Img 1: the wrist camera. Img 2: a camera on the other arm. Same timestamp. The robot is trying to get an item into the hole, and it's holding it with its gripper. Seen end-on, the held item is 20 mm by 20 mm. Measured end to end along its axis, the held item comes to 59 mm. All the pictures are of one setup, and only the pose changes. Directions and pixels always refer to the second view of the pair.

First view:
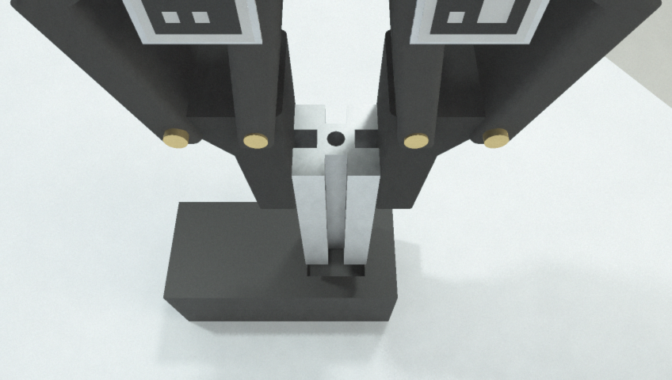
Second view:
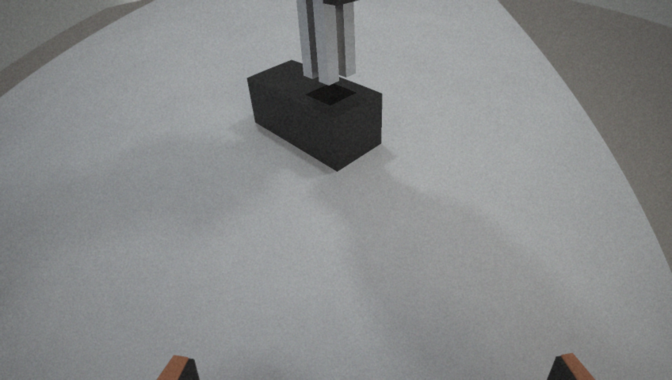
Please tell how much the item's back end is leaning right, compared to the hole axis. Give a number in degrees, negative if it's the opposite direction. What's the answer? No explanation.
0
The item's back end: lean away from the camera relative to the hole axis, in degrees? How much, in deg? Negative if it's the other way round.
0
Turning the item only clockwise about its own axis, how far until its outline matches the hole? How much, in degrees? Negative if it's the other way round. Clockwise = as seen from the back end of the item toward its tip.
0
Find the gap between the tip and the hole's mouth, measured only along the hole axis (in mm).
12

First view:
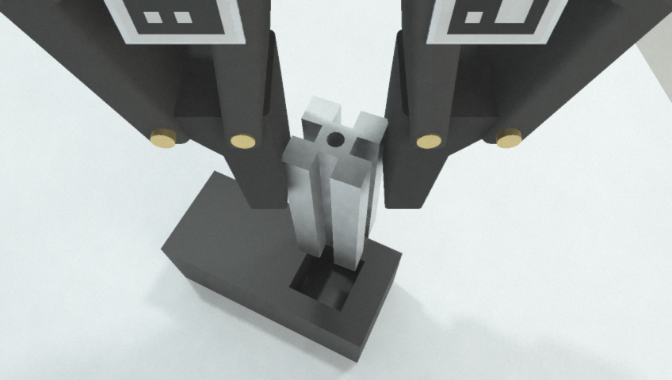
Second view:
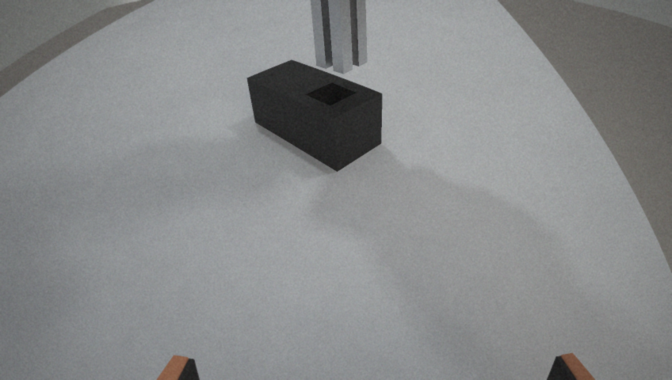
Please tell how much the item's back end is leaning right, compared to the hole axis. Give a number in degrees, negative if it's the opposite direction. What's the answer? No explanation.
-1
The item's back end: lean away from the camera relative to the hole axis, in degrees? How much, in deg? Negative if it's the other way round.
0
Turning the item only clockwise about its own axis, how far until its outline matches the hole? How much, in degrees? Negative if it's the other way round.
4
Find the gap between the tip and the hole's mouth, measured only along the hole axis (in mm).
15

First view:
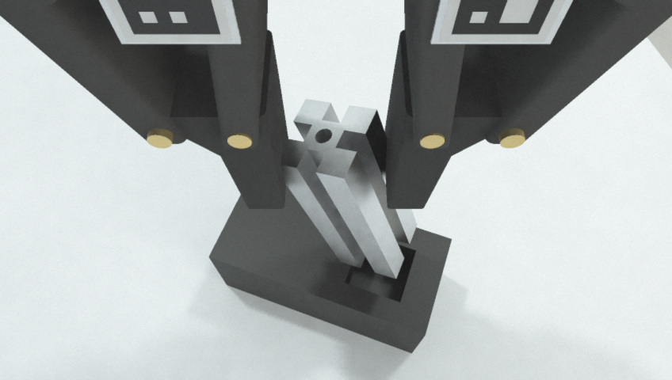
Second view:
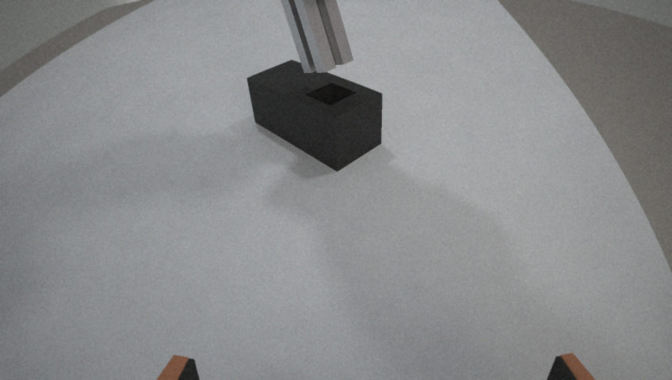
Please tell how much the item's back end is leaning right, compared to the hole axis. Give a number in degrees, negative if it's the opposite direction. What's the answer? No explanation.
-13
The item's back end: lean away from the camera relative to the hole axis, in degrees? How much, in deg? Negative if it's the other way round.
12
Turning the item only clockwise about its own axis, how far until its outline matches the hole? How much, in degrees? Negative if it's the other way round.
-4
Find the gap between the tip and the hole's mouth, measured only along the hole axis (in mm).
15
